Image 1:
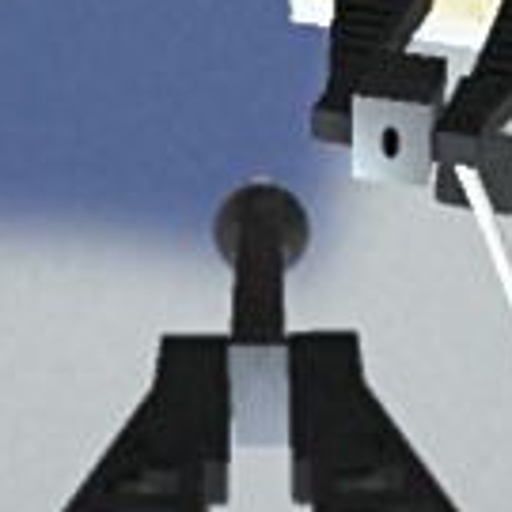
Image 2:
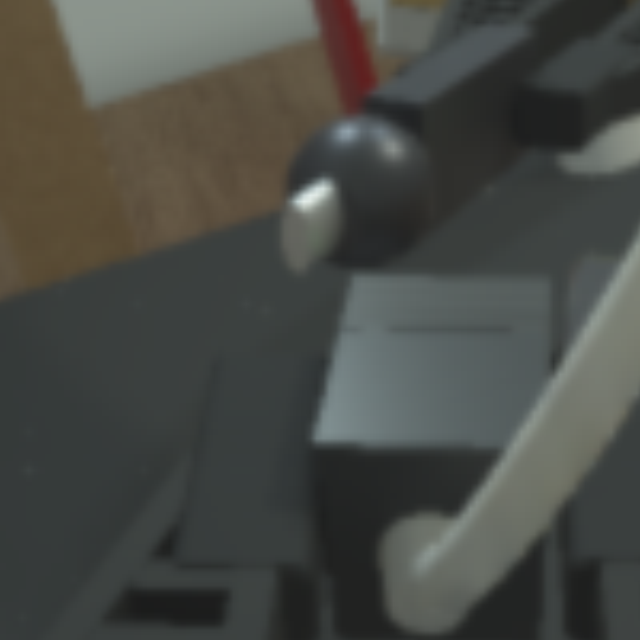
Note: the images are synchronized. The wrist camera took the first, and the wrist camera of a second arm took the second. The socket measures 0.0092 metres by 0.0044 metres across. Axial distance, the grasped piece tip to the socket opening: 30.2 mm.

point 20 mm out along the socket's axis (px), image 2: (469, 262)
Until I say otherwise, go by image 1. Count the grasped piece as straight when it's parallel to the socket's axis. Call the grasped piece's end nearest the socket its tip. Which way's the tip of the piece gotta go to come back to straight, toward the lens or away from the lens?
Toward
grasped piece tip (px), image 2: (296, 238)
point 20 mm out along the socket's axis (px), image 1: (369, 193)
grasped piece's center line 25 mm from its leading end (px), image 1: (261, 256)
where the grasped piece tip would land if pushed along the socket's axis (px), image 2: (246, 403)
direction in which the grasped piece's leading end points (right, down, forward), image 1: [-0.02, -0.45, 0.89]
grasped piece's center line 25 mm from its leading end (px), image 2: (392, 170)
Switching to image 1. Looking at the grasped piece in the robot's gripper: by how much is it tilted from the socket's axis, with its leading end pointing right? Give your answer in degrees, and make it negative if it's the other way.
-13.9
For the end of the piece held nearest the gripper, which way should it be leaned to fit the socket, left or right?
left
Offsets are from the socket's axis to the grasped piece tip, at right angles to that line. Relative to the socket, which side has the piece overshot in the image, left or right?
Left
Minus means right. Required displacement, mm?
-20.1 mm
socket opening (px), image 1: (390, 142)
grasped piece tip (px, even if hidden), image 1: (261, 193)
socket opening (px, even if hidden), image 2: (454, 377)
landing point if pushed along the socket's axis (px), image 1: (304, 117)
